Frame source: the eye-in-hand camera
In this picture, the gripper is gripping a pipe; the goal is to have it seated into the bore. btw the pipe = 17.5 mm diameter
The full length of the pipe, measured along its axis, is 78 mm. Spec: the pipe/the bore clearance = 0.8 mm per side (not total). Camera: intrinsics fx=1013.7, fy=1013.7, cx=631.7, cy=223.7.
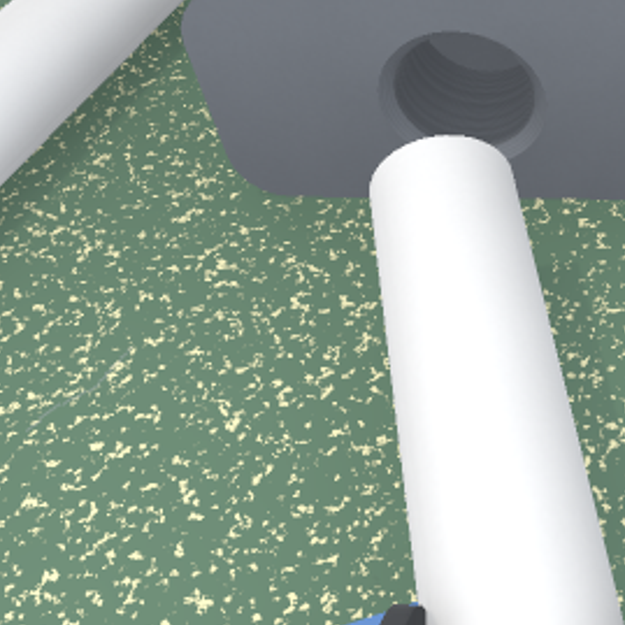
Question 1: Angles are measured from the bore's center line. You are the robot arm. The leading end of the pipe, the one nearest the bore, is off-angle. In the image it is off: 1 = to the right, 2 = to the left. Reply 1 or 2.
2
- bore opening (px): x=462, y=102
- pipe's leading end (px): x=442, y=187
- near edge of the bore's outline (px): x=476, y=46
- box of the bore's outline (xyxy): [391, 43, 533, 155]
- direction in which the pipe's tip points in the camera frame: [-0.25, -0.73, 0.63]
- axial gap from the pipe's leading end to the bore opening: 17.0 mm
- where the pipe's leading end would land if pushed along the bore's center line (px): x=462, y=103
